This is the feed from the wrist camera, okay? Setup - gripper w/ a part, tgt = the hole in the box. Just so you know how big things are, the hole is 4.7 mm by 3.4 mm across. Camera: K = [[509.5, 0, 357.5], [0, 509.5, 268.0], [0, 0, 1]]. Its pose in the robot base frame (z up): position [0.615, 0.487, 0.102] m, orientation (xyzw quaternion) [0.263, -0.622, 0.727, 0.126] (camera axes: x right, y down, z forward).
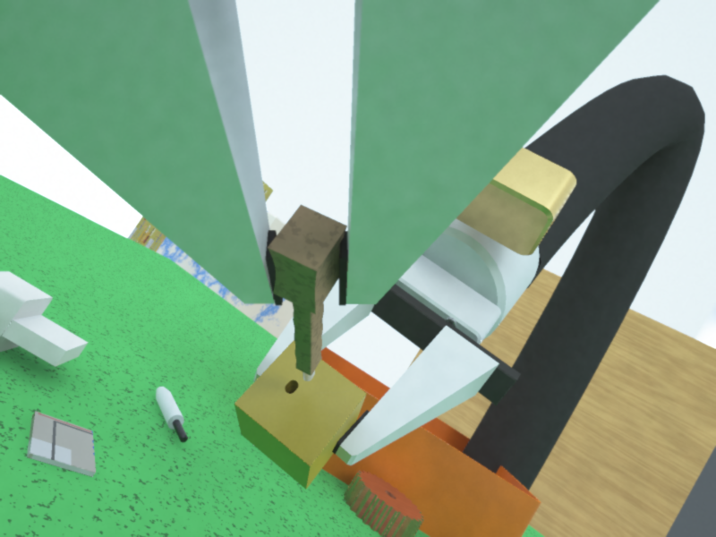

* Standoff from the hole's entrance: 12.1 mm
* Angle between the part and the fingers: 2°
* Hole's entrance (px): (291, 386)
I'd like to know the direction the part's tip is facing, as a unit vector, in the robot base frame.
[-0.02, -0.91, -0.42]
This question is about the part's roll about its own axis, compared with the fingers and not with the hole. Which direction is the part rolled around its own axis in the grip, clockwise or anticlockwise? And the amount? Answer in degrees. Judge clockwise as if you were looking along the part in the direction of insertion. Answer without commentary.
Clockwise, 28°
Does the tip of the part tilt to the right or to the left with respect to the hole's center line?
Right
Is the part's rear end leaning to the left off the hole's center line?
Yes
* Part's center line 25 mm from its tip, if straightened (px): (312, 336)
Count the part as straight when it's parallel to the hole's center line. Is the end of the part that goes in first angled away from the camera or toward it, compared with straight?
away
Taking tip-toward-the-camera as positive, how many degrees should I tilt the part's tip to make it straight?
2 degrees
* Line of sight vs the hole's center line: 21°
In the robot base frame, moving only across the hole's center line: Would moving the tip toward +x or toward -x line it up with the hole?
+x
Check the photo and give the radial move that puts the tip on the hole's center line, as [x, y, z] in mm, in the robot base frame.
[4.5, 0.9, -1.7]
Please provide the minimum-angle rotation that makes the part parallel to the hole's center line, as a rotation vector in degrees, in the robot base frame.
[3, 0, 1]
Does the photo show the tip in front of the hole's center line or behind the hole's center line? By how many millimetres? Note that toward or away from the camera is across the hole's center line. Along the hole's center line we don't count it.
In front, 0.9 mm
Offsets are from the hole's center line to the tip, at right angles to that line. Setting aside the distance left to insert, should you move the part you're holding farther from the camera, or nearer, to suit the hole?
Farther
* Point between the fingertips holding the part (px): (311, 292)
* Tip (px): (308, 375)
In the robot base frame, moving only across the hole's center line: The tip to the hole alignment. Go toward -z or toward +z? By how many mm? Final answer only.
-z, 1.7 mm
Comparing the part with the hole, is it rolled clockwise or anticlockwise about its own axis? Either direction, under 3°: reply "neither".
Anticlockwise
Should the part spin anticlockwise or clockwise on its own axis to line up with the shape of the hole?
Clockwise
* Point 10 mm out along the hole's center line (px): (292, 374)
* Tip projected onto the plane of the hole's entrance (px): (307, 390)
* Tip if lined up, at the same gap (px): (292, 371)
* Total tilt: 3°
